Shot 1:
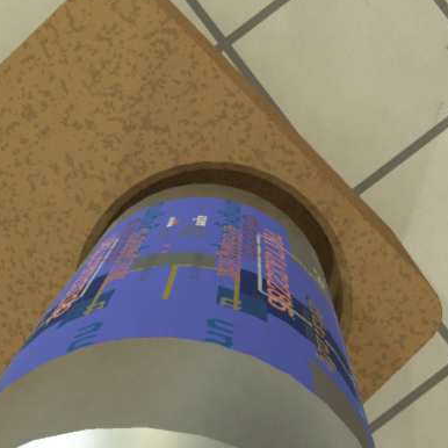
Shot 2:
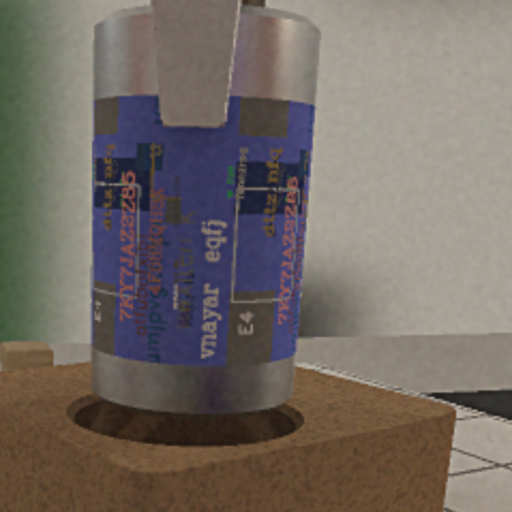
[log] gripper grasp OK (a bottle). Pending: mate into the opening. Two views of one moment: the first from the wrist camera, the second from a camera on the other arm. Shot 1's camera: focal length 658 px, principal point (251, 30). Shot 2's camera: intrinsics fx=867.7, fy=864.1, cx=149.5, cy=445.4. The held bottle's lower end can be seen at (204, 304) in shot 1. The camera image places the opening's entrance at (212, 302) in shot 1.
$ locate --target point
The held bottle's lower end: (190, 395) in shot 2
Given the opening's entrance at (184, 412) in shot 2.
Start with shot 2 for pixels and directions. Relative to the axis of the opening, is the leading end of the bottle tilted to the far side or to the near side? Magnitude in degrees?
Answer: 0°
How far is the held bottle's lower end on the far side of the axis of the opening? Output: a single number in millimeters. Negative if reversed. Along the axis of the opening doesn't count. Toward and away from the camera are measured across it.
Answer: 1.3
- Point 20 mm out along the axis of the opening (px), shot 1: (206, 345)
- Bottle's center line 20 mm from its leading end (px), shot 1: (196, 349)
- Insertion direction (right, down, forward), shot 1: [0.00, 0.00, 1.00]
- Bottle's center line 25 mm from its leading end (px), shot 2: (194, 300)
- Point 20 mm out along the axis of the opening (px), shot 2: (187, 337)
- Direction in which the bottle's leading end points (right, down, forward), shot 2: [-0.03, 0.96, 0.29]
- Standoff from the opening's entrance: 4.3 mm
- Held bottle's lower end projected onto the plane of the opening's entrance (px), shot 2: (190, 411)
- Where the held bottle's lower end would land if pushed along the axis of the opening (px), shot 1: (205, 296)
